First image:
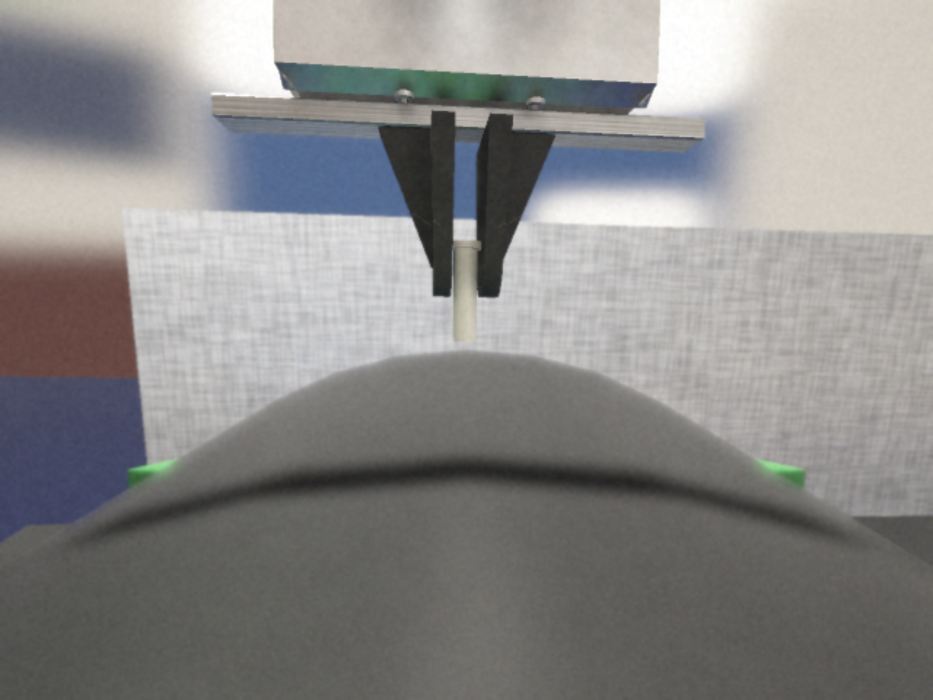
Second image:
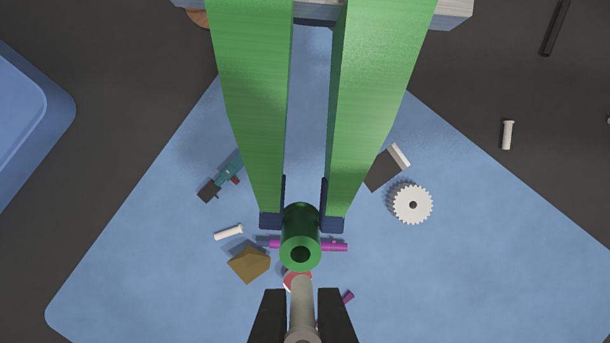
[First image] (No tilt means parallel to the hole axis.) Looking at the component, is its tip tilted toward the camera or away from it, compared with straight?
away
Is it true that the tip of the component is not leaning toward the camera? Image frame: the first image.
Yes
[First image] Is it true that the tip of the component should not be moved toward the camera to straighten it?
No
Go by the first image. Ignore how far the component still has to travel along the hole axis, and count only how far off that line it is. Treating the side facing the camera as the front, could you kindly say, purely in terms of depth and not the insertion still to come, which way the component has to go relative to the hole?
Toward the front
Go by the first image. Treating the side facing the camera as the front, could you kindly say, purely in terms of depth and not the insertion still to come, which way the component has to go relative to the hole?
Toward the front
